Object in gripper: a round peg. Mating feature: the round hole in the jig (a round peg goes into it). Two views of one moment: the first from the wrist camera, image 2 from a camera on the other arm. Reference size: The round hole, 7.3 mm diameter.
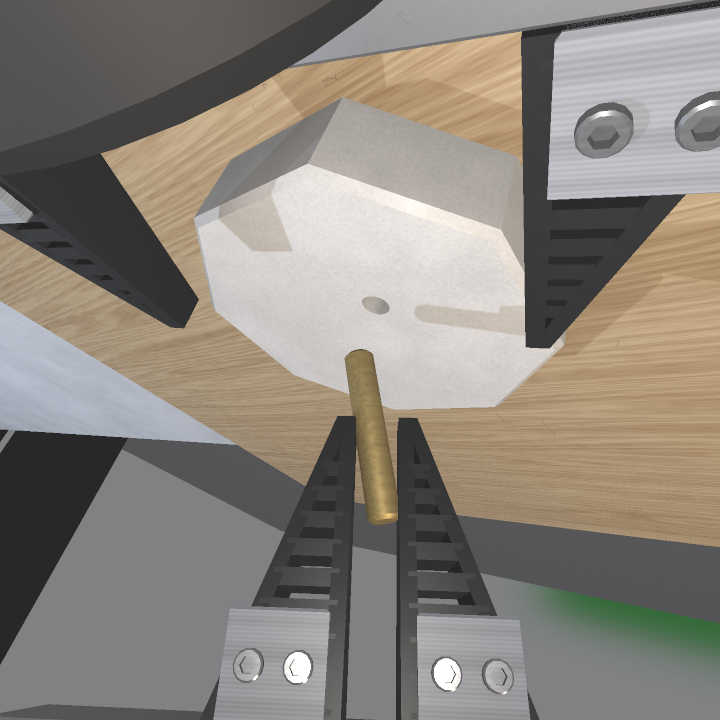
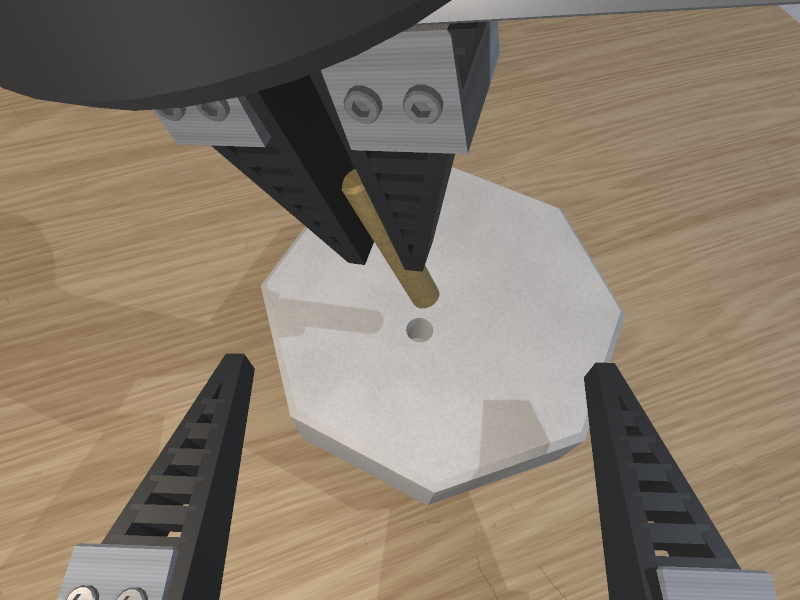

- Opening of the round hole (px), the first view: x=375, y=305
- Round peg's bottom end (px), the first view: x=358, y=354
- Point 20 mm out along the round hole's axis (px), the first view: x=352, y=371
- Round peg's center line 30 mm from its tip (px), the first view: x=377, y=474
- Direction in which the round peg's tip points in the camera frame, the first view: [-0.14, -0.87, 0.48]
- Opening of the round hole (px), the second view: x=419, y=330
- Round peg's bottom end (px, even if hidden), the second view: x=426, y=298
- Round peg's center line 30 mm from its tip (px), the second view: x=377, y=214
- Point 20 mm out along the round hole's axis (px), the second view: x=424, y=292
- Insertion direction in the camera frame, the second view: [-0.03, 0.49, 0.87]
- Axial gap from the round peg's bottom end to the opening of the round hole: 14.0 mm
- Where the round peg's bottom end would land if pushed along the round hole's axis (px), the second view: x=423, y=323
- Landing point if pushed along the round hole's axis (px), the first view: x=374, y=309
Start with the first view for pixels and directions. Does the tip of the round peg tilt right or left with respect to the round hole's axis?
Left
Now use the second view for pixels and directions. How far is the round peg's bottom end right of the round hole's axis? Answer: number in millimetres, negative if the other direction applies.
0.6
